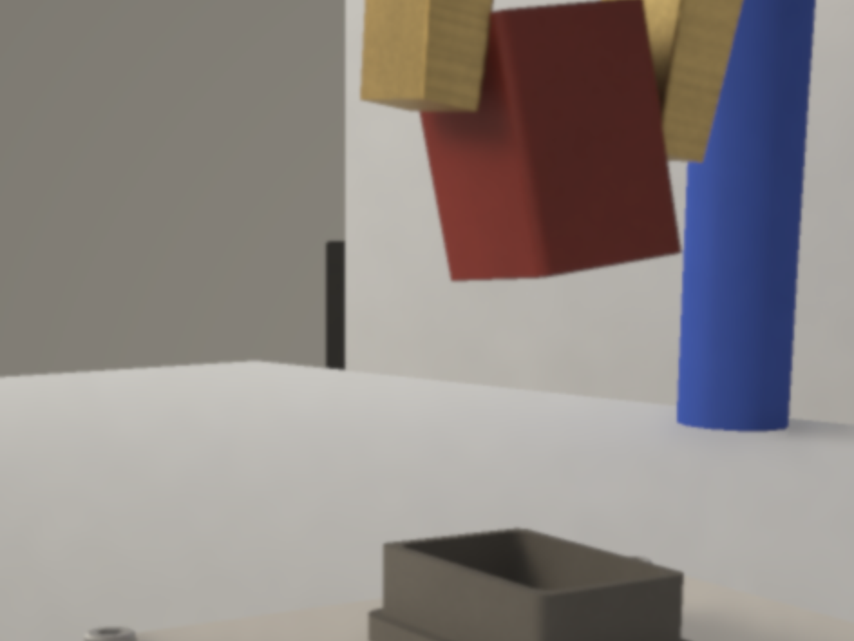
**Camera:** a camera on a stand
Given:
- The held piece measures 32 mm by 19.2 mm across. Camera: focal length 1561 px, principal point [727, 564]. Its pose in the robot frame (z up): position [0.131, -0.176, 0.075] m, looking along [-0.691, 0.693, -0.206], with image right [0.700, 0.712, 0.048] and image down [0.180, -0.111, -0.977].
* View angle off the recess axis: 78°
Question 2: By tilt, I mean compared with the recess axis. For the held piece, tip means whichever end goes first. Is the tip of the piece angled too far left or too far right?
Too far right
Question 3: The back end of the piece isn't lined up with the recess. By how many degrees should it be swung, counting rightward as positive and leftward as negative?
+11°
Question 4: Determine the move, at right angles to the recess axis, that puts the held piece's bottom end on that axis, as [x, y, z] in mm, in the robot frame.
[-6.3, 1.0, 0.0]
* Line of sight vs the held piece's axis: 87°
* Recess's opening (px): [530, 558]
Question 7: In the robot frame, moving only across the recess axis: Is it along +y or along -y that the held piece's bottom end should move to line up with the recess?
+y
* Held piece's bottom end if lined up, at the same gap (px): [536, 265]
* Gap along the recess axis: 38.8 mm
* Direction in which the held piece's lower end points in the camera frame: [0.15, 0.96, 0.24]
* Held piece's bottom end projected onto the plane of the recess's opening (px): [553, 567]
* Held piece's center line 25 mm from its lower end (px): [526, 62]
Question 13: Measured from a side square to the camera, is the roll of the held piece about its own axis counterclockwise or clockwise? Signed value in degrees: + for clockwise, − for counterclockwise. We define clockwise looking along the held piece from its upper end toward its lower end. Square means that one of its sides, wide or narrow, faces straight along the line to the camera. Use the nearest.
-24
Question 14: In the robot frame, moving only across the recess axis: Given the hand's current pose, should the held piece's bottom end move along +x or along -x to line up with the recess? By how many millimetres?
-x, 6.3 mm
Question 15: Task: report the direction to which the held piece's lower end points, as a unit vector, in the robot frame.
[0.11, 0.17, -0.98]
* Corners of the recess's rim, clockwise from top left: [394, 544], [519, 530], [671, 572], [543, 592]
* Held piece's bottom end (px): [561, 268]
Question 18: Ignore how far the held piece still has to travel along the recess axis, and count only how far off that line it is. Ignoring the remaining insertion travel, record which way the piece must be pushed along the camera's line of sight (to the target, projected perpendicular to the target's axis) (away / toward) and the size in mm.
Away, 5.6 mm
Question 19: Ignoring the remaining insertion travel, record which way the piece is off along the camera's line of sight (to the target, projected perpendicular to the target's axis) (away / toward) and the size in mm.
Toward, 5.6 mm
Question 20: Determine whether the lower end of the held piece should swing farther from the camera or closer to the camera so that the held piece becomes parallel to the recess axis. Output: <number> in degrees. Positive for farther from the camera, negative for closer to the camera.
-1
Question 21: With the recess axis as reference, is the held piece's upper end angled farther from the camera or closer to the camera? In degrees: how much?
Closer, 1°
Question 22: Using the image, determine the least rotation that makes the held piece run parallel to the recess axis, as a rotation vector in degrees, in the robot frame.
[-10, 6, 0]
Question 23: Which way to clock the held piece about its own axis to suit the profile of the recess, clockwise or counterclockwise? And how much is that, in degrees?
Counterclockwise, 14°
